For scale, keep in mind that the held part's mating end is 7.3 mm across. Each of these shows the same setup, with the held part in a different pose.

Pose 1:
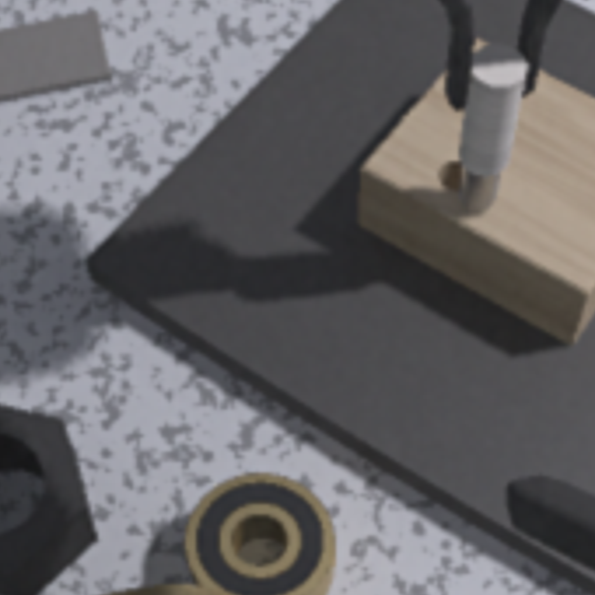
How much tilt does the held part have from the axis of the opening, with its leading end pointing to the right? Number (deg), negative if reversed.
0

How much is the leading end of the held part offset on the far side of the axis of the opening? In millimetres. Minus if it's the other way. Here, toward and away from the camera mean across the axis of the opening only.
-5

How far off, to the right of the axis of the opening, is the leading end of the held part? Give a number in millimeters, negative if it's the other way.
+5

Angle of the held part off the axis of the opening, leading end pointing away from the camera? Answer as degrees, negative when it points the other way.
0

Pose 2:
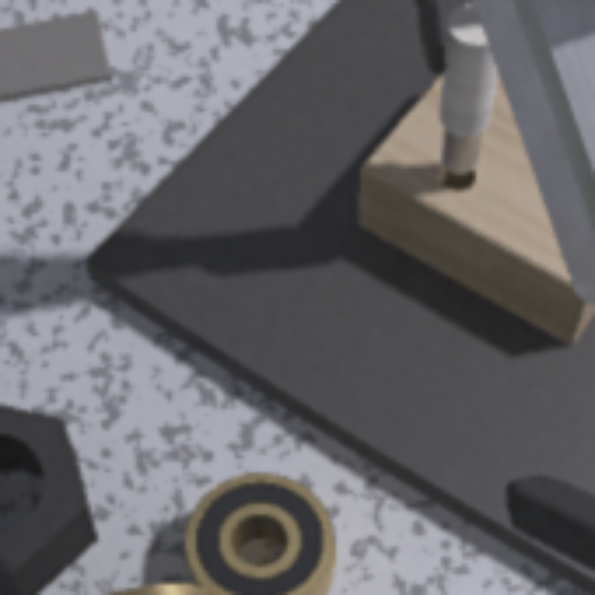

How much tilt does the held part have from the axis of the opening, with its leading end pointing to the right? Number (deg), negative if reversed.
0

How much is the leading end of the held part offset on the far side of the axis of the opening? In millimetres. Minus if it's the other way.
0

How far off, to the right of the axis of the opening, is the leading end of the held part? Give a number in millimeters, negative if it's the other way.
0

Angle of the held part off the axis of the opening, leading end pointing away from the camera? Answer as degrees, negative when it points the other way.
0

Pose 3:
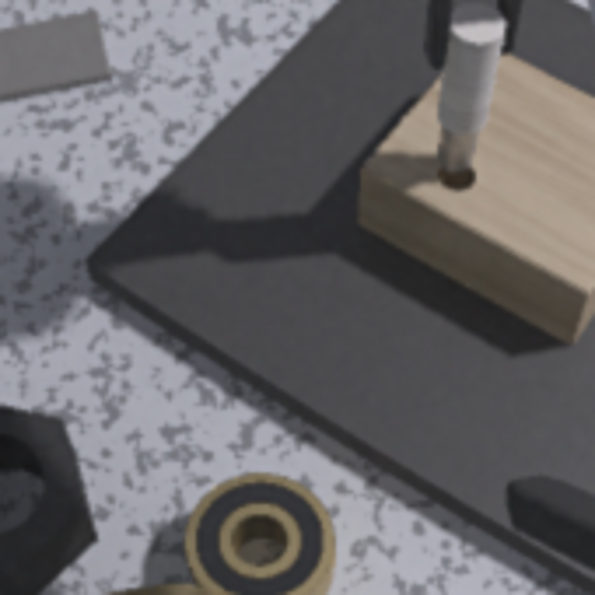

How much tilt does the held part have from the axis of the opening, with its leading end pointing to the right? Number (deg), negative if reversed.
-1

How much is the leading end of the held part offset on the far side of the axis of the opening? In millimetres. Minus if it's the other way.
+2

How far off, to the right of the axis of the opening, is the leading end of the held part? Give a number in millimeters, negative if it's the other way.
-1

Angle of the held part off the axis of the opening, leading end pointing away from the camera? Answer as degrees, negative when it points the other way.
0

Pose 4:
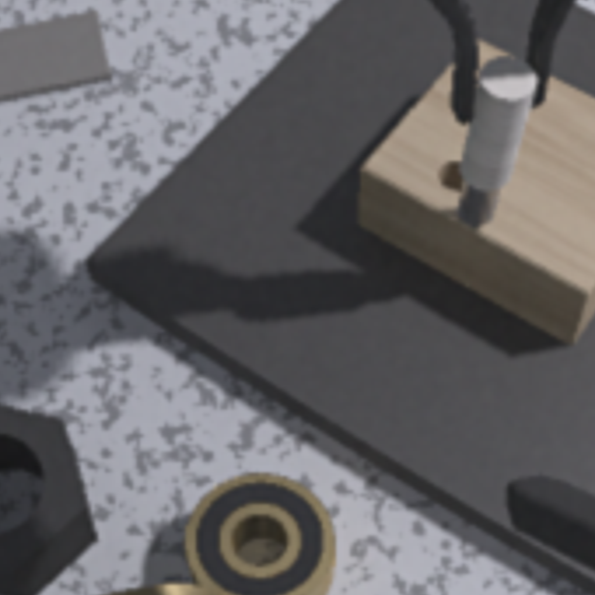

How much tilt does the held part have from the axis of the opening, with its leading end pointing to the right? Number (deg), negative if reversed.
-3

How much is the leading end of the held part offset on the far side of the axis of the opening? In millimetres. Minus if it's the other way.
-10

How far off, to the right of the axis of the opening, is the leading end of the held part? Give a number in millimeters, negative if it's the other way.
+5

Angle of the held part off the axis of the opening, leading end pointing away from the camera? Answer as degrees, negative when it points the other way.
-1
